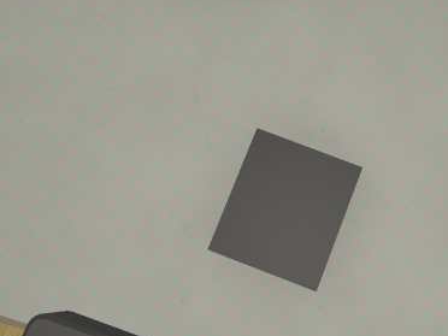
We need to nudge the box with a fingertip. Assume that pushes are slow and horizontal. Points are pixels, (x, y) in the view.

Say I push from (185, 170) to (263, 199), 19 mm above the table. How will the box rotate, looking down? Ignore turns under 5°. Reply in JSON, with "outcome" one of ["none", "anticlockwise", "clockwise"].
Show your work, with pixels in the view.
In the view, it goes mostly right.
The center of mass is at (286, 210).
The push's line passes through the center of mass.
Pushing right, through the center of mass, slides it with almost no turn.
Answer: {"outcome": "none"}
